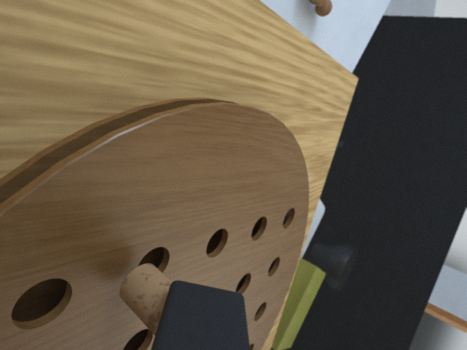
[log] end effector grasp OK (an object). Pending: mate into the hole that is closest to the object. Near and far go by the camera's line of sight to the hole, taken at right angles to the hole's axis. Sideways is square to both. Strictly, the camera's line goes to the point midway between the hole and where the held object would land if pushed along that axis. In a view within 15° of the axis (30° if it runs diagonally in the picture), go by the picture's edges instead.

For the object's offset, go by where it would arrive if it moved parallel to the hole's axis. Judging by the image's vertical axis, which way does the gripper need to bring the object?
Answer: Up
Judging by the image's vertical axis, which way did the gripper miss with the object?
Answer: Down
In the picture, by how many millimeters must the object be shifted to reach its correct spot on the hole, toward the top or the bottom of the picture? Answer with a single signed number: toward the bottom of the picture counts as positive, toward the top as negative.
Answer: -6.7 mm
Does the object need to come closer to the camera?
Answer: No.
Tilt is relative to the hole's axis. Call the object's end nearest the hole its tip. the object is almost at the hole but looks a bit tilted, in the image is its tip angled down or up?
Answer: its tip is angled up.
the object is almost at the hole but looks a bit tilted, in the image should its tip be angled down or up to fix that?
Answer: its tip should be angled down.
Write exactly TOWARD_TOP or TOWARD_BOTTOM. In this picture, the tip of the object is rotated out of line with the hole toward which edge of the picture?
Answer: TOWARD_TOP
